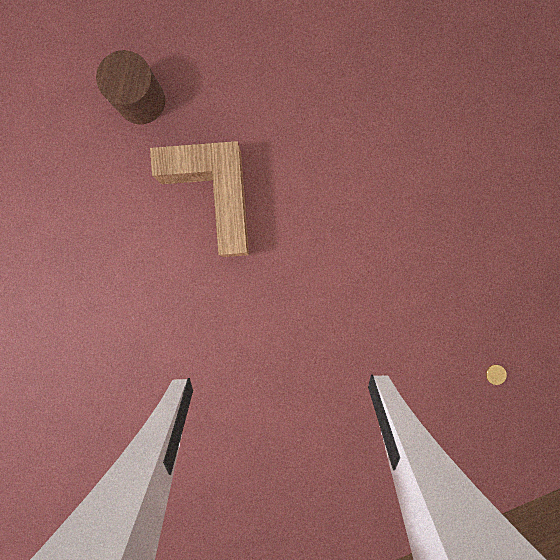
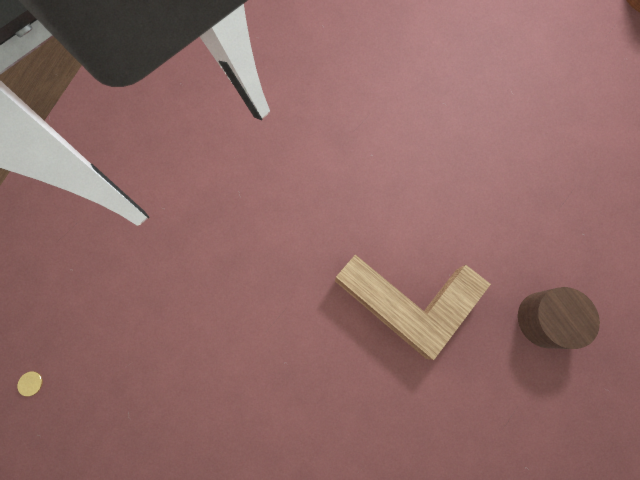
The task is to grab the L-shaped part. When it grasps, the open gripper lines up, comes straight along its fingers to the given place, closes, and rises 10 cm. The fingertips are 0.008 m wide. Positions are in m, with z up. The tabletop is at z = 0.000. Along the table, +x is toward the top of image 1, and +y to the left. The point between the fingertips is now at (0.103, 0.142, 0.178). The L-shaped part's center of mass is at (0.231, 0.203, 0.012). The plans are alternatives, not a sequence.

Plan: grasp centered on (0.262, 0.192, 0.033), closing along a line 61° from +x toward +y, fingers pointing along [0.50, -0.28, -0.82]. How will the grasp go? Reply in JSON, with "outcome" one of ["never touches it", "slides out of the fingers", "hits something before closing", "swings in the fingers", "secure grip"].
{"outcome": "never touches it"}

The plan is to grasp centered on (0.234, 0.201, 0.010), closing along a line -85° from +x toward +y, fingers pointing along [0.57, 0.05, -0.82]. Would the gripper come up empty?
No

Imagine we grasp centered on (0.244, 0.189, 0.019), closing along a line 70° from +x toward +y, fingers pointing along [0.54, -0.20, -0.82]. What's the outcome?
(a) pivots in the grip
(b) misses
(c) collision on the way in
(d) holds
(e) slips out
c

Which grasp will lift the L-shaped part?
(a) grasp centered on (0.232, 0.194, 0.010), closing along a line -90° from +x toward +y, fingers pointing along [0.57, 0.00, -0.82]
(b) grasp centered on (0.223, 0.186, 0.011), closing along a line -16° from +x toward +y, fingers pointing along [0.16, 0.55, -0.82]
(a)

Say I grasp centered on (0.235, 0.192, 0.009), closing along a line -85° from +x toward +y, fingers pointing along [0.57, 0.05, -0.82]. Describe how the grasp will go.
It's held firmly, and lifts cleanly.

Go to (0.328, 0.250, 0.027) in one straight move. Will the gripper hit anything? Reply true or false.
true

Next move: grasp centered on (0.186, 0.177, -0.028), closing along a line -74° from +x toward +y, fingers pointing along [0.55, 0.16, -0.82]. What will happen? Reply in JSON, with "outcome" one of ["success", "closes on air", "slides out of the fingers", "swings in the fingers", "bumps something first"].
{"outcome": "bumps something first"}

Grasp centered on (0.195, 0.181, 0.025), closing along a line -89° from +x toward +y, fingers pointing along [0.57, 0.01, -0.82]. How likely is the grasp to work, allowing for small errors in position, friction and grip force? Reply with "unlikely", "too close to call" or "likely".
too close to call
